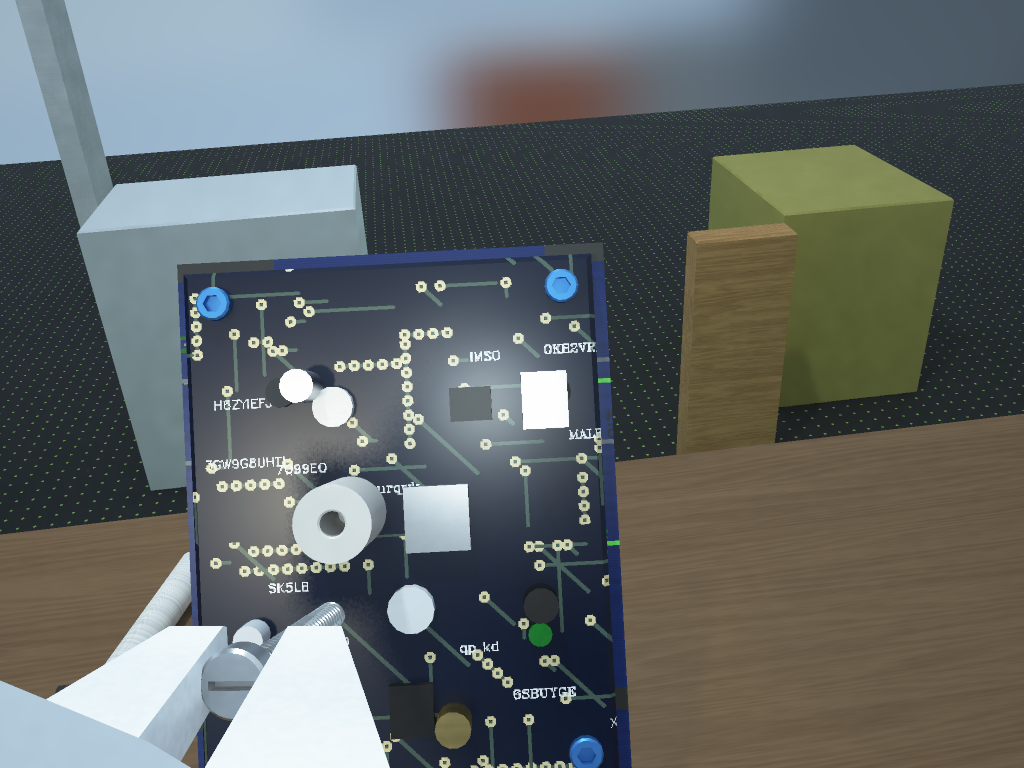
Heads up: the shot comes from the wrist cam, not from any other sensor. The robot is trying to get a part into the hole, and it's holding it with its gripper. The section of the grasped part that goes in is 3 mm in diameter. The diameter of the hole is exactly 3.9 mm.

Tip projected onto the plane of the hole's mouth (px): (387, 551)
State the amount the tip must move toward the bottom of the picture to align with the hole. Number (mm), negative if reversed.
-4.1
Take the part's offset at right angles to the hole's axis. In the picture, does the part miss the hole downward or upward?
It misses downward in the picture.
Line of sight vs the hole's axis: 13°
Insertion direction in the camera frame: [0.00, 0.03, 1.00]
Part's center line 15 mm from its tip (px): (276, 654)
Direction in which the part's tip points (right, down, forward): [0.13, 0.02, 0.99]
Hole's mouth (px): (331, 524)
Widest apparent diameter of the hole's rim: 26 px
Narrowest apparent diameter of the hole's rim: 25 px
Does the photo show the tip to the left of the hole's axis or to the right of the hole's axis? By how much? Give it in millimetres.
8.4 mm right
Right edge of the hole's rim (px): (344, 524)
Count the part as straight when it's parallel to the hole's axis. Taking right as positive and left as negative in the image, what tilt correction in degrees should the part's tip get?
-7°
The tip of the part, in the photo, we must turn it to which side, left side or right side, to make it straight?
left
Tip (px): (332, 615)
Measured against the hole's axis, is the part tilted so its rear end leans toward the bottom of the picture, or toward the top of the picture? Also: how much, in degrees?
0°
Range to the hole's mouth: 14.3 cm
